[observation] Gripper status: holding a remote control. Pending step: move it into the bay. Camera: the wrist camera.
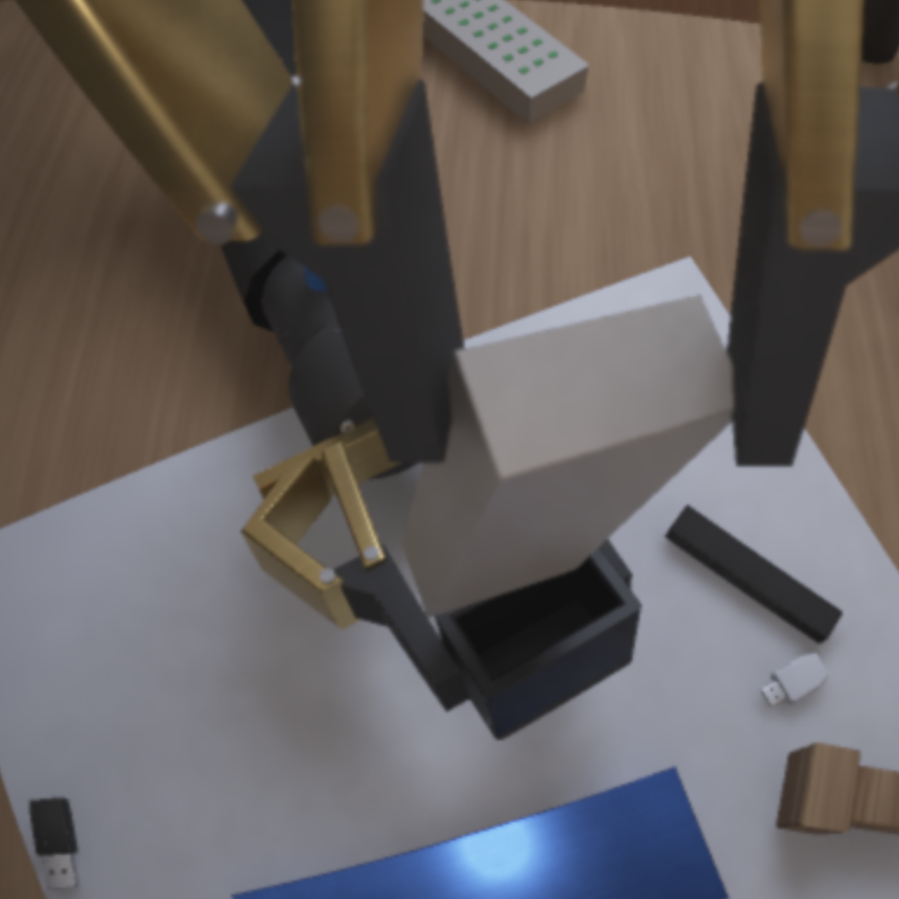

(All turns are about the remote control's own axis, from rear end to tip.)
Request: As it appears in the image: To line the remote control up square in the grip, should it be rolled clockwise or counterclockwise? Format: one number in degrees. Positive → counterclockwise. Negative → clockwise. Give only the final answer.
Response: -24
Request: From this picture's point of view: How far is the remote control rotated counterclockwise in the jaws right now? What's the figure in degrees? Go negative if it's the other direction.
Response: +24
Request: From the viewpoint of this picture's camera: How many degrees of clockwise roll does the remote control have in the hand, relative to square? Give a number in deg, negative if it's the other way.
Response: -24
